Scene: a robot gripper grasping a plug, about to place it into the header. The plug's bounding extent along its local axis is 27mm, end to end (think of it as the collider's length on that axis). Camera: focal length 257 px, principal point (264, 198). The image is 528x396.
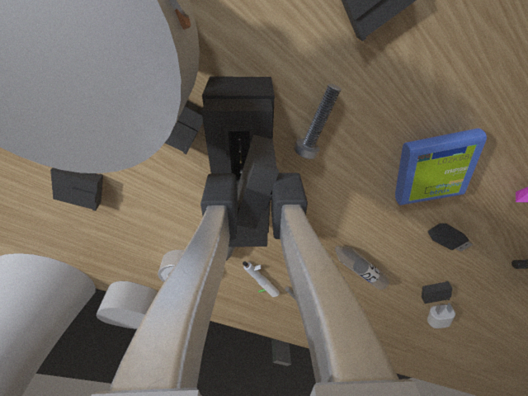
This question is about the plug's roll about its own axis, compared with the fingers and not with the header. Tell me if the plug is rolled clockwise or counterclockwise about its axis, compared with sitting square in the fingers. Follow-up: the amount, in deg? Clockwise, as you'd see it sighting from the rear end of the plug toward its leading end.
Clockwise, 17°
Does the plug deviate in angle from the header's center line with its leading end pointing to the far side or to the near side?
Far side
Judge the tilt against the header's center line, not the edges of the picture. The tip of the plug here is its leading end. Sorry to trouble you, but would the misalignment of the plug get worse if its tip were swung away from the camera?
Yes
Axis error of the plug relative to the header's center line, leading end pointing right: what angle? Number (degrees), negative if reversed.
0
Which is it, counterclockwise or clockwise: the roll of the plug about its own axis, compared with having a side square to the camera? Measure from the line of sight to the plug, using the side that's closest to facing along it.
Clockwise
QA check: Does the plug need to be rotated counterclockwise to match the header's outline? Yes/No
Yes
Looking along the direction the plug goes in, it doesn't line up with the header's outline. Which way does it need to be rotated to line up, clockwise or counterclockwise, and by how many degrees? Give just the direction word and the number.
counterclockwise 17
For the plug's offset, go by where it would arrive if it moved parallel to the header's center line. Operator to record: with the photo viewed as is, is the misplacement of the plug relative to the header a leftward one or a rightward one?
Rightward
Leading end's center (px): (254, 163)
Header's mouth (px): (240, 158)
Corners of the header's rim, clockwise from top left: (227, 131), (249, 131), (250, 182), (232, 182)
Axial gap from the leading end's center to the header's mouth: 4 mm
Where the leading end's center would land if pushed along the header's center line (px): (254, 159)
